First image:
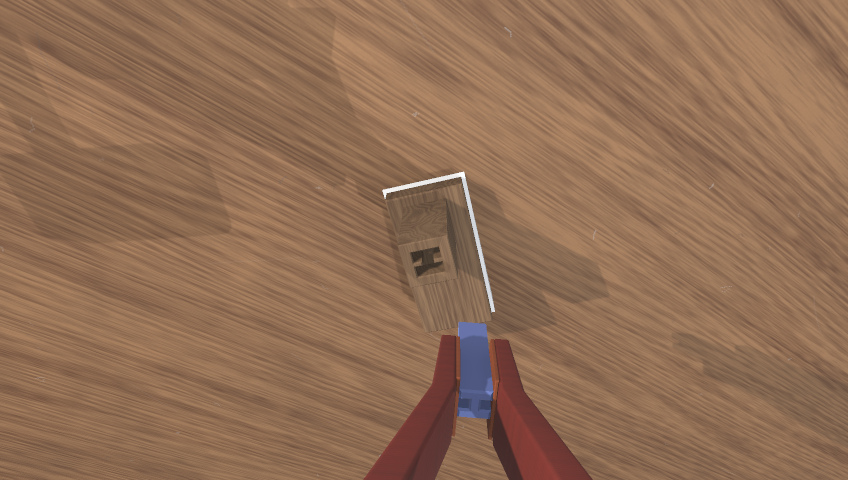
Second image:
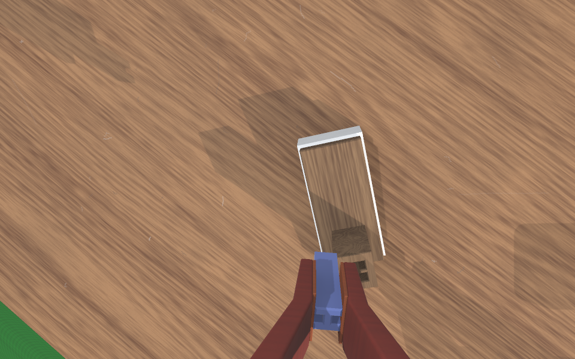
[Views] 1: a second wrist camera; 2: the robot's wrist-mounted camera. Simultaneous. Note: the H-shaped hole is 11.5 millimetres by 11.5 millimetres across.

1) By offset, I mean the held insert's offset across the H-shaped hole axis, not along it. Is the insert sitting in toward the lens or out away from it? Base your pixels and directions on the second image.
in
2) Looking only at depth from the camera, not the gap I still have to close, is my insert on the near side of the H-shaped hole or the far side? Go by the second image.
It's on the near side.
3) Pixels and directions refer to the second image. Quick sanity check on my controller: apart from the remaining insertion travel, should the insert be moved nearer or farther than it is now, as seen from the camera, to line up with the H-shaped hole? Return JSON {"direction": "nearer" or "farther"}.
{"direction": "farther"}
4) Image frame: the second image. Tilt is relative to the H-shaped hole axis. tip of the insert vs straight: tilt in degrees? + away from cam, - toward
-6°
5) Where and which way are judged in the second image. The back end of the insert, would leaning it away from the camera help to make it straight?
No
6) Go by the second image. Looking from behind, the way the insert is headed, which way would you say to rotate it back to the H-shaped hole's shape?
Counterclockwise.
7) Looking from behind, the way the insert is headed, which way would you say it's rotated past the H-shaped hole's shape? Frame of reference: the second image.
Clockwise.
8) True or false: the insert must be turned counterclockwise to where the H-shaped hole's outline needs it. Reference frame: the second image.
True
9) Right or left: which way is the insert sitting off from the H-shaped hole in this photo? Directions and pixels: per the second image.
left
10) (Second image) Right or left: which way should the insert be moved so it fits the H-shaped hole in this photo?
right
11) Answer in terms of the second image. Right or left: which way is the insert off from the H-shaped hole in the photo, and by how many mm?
Left, 15 mm
